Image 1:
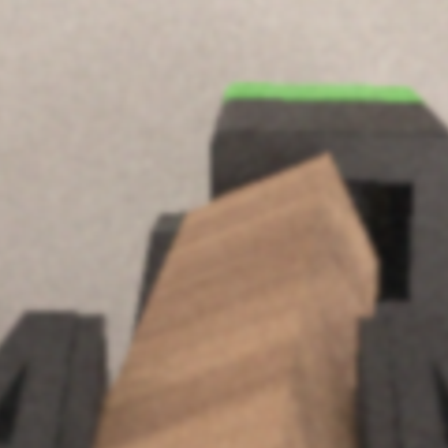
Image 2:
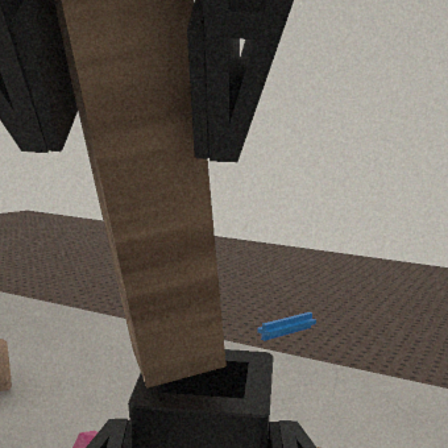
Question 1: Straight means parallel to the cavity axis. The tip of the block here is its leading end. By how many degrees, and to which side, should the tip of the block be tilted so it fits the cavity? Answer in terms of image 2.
6° to the left
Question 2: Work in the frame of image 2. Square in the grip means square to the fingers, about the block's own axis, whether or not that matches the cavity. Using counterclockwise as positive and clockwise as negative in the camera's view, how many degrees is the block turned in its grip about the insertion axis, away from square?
+24°
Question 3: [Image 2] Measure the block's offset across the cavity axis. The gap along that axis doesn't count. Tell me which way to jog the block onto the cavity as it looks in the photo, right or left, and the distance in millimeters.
Right, 5 millimeters
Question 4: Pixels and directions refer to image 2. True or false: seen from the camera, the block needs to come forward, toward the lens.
True
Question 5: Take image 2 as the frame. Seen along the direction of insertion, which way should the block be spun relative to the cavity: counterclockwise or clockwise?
It should be spun clockwise.
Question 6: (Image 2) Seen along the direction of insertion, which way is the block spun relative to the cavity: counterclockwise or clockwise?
It's spun counterclockwise.
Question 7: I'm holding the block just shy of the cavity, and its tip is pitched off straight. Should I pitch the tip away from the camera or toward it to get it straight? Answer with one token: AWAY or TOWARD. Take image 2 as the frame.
TOWARD
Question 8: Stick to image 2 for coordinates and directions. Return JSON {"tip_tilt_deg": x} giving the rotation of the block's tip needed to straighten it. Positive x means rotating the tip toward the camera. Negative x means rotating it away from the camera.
{"tip_tilt_deg": 7}
